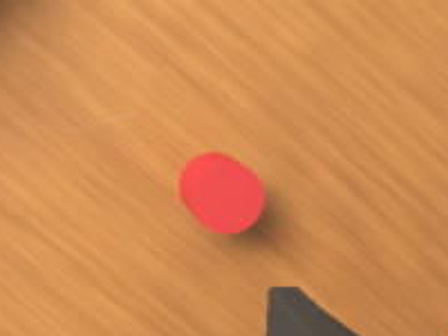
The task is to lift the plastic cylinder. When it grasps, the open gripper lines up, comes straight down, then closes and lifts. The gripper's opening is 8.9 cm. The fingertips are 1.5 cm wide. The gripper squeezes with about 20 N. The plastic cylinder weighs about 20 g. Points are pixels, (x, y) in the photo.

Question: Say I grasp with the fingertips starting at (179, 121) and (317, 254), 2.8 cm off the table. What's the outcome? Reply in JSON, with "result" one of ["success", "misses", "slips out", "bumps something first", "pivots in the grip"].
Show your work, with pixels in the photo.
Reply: Way in: clear.
Between the pads: nothing. They close 0.3 cm short of it.
Answer: {"result": "misses"}
